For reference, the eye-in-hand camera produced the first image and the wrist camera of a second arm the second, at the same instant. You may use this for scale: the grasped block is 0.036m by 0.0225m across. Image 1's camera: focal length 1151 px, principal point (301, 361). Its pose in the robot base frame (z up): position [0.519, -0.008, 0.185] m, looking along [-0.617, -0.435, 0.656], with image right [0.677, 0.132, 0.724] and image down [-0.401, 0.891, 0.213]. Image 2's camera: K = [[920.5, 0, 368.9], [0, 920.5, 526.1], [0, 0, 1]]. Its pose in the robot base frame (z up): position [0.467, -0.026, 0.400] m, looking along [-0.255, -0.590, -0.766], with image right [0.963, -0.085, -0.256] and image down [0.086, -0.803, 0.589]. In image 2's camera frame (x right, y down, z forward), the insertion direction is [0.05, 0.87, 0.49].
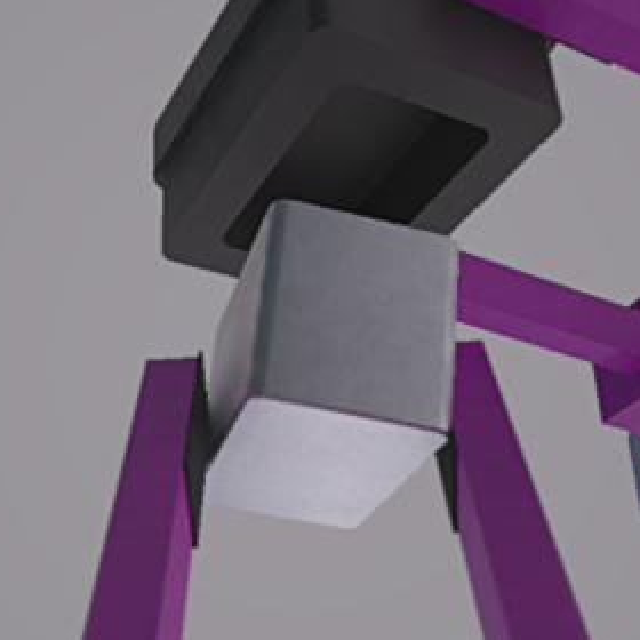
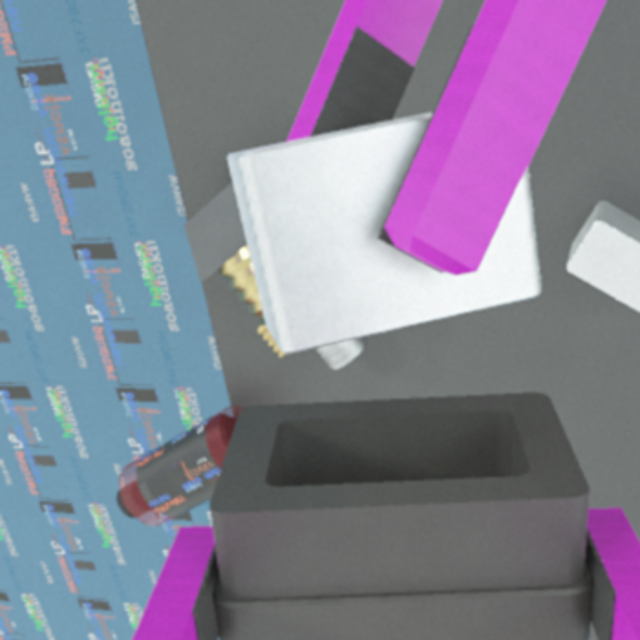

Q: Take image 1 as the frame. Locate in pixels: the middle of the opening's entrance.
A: (349, 191)
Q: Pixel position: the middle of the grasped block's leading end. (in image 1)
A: (327, 290)
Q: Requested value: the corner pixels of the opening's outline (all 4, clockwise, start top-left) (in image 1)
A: (341, 77), (497, 132), (355, 280), (216, 243)
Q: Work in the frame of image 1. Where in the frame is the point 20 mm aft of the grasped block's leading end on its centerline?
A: (312, 435)
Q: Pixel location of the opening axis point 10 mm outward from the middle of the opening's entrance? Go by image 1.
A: (354, 250)
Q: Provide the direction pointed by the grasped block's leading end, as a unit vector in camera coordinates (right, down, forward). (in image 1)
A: [0.10, -0.89, 0.44]
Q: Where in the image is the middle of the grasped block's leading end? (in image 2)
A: (397, 311)
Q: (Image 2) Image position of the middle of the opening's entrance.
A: (395, 445)
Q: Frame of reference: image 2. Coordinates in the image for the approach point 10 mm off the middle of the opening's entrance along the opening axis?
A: (393, 381)
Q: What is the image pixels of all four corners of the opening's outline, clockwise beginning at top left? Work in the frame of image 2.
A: (278, 420), (511, 409), (532, 475), (263, 487)
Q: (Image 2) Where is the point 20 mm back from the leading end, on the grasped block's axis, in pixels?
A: (371, 163)
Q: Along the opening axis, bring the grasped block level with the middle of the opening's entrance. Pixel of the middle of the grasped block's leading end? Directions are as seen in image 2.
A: (402, 431)
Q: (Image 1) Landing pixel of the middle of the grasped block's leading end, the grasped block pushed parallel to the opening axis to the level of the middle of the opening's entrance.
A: (319, 176)
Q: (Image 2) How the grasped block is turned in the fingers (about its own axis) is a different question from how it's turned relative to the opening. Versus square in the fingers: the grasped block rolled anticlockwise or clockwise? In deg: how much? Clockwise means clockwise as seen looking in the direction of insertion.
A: clockwise, 16.8 degrees
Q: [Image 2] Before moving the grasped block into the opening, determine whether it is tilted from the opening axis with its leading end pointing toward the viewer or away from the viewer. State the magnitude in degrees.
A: toward, 5.4 degrees
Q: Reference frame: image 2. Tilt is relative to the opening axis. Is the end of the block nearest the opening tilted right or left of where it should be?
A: right
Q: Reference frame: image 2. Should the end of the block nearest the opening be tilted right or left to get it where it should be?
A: left
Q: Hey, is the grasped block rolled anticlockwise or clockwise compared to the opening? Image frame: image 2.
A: anticlockwise
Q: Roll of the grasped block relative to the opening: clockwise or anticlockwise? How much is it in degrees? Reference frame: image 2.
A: anticlockwise, 12.9 degrees
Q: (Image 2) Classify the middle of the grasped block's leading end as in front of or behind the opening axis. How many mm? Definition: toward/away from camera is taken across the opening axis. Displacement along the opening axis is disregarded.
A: behind, 5.2 mm
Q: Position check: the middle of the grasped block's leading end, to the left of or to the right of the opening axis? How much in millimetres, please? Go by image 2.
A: right, 1.0 mm
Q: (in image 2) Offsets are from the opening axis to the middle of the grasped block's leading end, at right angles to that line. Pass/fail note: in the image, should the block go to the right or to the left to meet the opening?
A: To the left
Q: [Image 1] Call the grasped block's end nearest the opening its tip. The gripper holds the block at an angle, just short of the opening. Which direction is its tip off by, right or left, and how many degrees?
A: Right, 8.6 degrees
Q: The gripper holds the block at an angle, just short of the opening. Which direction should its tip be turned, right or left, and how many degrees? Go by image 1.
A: Left, 8.6 degrees
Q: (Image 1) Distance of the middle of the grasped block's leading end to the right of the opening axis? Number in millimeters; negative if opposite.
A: -3.8
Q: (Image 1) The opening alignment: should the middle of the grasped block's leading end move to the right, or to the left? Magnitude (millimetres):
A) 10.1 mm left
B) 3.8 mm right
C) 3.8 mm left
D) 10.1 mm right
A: B
